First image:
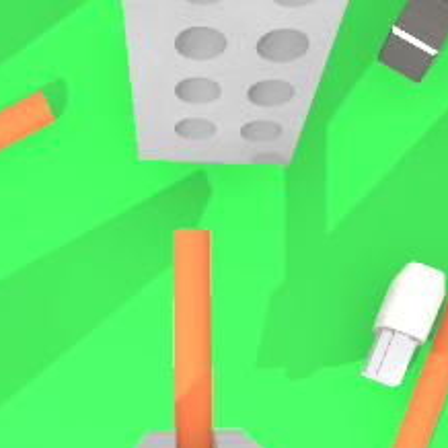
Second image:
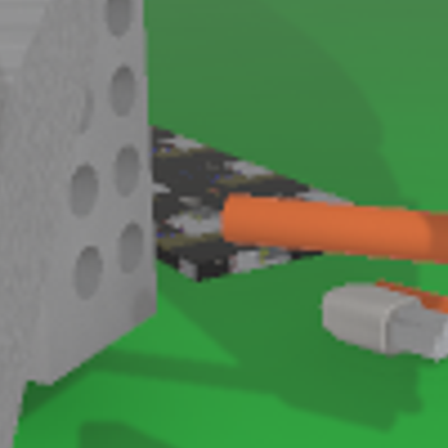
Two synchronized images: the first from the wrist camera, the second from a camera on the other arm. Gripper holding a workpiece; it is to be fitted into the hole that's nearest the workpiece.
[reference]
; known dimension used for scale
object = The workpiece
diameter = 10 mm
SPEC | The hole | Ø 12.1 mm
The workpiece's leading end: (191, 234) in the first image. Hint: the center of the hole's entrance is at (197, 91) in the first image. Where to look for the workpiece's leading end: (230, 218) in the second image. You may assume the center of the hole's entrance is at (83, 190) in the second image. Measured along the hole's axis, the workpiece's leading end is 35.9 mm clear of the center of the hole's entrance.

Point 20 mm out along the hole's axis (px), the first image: (192, 168)
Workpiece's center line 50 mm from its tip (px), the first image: (193, 424)
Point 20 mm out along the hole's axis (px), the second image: (162, 199)
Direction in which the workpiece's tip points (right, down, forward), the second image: [-0.92, -0.04, 0.38]
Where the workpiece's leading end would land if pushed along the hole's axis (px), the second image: (85, 202)
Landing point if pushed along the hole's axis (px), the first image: (199, 97)
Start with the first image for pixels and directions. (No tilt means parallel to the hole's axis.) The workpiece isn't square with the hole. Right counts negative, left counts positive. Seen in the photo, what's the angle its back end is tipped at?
-4.4°
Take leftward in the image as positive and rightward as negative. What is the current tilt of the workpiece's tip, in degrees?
4.4°
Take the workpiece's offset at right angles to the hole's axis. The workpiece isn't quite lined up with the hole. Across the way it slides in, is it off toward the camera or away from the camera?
away
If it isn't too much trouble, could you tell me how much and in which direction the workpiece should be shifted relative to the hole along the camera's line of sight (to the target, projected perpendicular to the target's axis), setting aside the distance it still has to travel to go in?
2.8 mm toward the camera
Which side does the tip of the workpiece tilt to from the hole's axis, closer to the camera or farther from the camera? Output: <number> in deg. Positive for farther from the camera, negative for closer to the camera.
-0.7
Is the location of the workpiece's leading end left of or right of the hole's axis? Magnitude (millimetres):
Right, 0.6 mm
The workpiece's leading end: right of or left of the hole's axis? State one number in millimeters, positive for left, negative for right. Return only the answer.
-0.6
